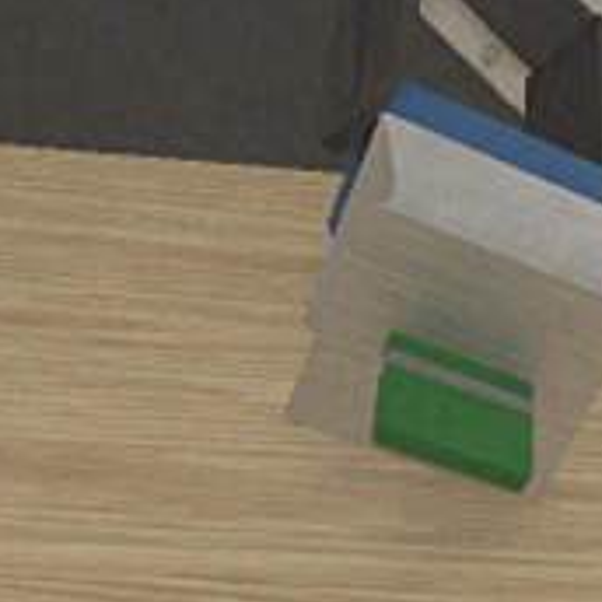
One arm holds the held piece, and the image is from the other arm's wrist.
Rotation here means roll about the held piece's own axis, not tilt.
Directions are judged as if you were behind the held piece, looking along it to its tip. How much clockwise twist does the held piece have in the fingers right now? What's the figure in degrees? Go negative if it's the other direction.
22
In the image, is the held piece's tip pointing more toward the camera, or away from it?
toward
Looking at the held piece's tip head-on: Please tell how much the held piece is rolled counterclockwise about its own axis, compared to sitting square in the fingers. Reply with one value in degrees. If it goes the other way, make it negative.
22
